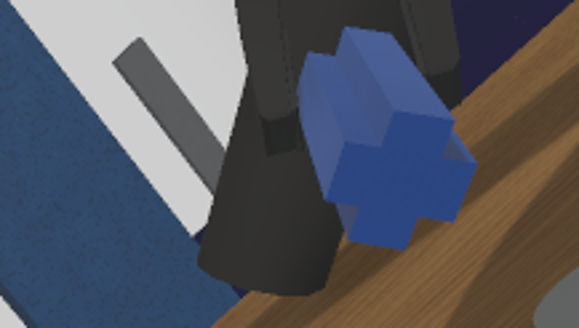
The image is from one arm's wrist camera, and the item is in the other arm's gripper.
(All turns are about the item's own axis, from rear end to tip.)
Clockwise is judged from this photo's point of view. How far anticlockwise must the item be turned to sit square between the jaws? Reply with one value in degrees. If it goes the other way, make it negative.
25
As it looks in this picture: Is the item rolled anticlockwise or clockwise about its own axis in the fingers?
clockwise
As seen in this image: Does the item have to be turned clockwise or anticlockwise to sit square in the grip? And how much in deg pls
anticlockwise, 25°
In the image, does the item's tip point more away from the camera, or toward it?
toward
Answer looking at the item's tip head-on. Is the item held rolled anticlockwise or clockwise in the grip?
clockwise
